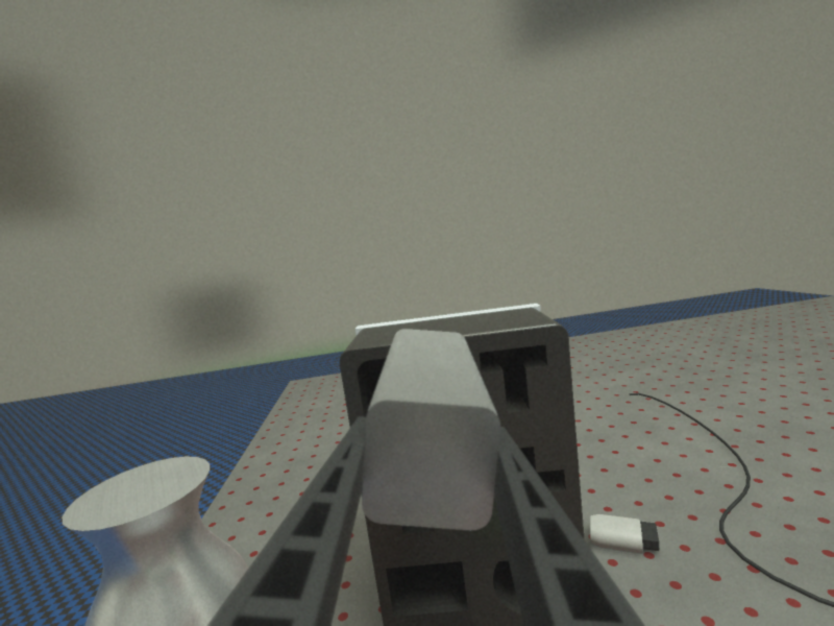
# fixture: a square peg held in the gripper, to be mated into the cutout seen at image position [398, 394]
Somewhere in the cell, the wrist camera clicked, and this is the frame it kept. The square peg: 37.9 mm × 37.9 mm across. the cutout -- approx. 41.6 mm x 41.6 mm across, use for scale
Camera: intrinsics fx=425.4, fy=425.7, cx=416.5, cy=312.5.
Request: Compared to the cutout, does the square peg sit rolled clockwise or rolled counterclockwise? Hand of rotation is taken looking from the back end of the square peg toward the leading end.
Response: Clockwise
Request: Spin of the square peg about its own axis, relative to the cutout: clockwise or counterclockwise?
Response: Clockwise
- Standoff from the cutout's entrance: 2 mm
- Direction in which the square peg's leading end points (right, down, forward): [0.02, -0.15, 0.99]
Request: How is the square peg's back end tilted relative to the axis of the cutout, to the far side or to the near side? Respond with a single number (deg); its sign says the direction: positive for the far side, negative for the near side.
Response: -1
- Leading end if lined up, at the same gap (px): (398, 395)
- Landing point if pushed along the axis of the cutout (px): (428, 364)
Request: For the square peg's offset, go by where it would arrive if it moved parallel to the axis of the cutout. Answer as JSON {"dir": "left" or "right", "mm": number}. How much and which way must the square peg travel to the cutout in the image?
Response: {"dir": "left", "mm": 14}
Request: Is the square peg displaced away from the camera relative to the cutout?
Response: No
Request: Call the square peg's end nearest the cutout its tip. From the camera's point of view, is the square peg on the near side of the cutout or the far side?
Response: The near side.
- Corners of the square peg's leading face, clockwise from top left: (394, 328), (466, 333), (460, 402), (390, 397)
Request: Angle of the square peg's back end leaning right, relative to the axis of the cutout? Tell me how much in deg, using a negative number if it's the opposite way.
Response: 1
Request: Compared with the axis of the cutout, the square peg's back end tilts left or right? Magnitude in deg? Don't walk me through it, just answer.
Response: Right, 1 deg
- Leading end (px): (428, 365)
